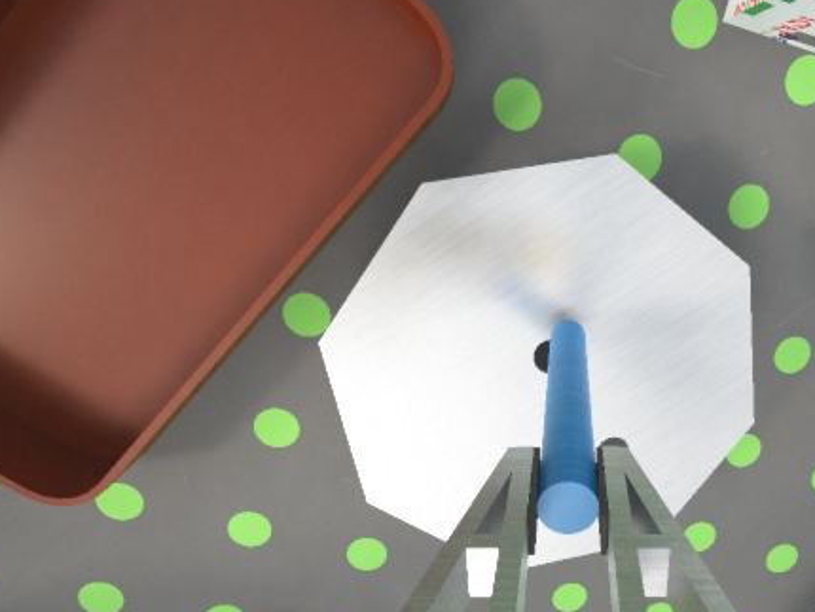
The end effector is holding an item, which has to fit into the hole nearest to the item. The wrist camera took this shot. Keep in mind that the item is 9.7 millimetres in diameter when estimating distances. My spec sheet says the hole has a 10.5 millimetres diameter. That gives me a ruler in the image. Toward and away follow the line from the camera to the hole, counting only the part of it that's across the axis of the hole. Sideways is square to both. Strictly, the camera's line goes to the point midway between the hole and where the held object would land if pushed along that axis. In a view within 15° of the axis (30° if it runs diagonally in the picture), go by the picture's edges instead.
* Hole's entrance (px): [551, 357]
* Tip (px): [568, 336]
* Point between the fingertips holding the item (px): [568, 464]
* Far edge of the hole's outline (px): [559, 372]
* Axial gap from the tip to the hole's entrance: 5.0 mm
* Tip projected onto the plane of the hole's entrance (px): [565, 332]
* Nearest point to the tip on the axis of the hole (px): [553, 362]
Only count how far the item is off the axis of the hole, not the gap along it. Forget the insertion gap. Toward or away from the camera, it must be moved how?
Away from the camera
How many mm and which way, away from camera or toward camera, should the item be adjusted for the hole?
4.9 mm away from the camera.
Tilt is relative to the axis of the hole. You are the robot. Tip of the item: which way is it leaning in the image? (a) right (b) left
a
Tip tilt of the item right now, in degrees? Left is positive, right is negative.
-10°
